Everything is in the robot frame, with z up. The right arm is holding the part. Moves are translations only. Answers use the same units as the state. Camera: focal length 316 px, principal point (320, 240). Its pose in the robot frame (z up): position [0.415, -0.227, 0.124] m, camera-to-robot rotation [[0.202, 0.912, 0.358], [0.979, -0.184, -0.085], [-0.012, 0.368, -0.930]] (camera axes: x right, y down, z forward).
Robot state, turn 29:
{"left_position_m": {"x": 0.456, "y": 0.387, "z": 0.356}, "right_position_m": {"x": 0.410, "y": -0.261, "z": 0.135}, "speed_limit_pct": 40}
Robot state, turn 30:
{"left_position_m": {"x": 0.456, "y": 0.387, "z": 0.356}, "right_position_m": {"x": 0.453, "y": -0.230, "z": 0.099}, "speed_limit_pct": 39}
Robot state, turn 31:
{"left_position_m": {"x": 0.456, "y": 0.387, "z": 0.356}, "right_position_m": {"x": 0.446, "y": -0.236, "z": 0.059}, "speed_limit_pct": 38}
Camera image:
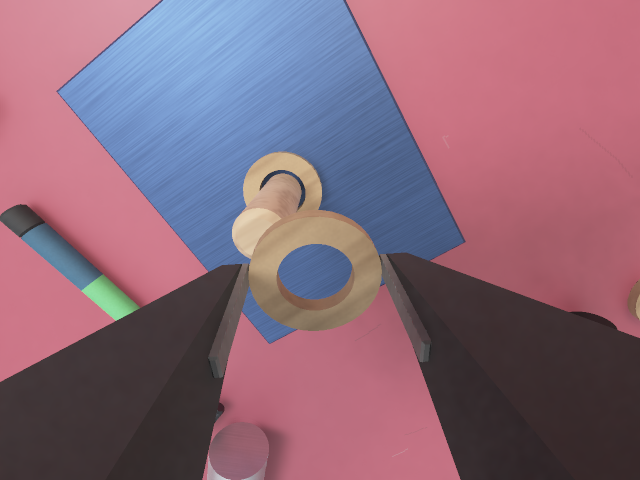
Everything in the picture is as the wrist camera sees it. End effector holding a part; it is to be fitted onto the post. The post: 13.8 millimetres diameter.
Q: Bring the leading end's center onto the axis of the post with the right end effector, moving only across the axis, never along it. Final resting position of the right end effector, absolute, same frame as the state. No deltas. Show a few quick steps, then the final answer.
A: Now at {"x": 0.446, "y": -0.236, "z": 0.059}
Move by {"x": -0.009, "y": -0.012, "z": 0.000}
x: 0.446 - 0.009 = 0.437
y: -0.236 - 0.012 = -0.248
z: 0.059 + 0.000 = 0.059
Answer: {"x": 0.437, "y": -0.248, "z": 0.059}
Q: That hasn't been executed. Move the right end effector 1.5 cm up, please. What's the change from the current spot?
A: {"x": 0.000, "y": 0.000, "z": 0.015}
